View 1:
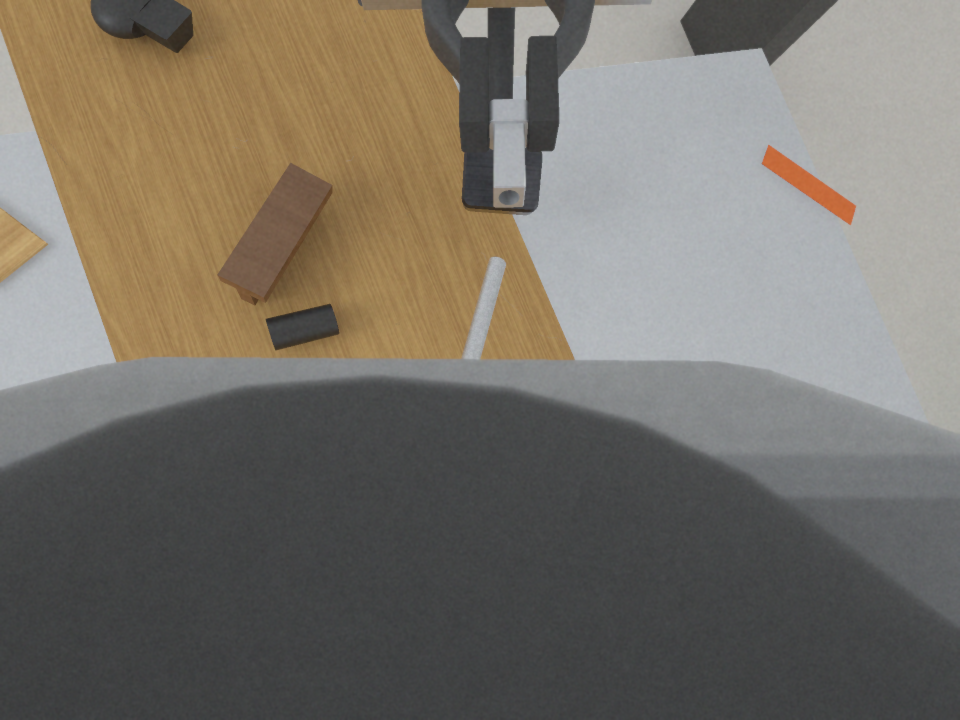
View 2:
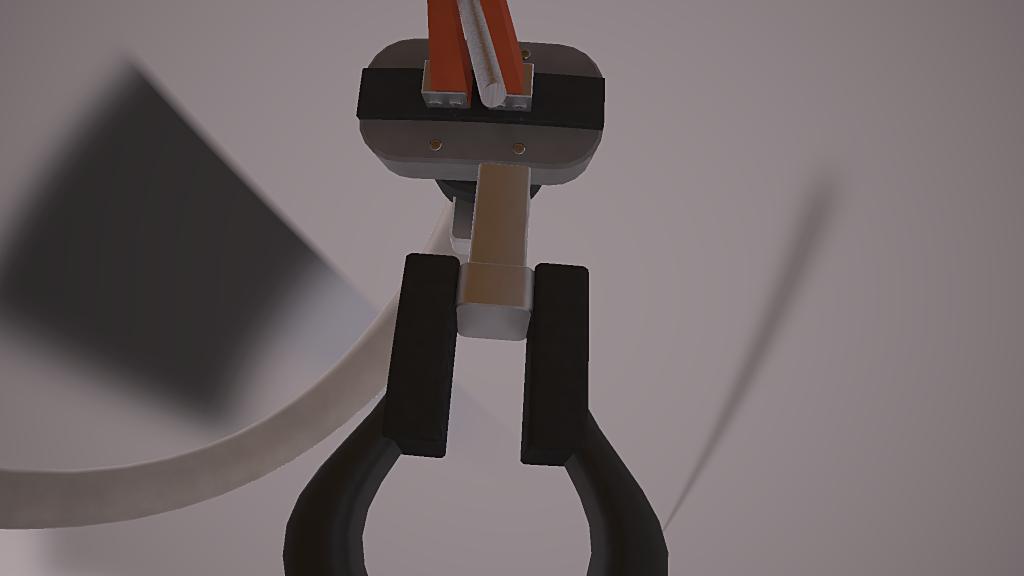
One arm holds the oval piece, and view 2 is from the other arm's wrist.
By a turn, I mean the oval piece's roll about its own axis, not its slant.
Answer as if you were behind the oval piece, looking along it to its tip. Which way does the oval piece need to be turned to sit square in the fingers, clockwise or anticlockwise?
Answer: clockwise
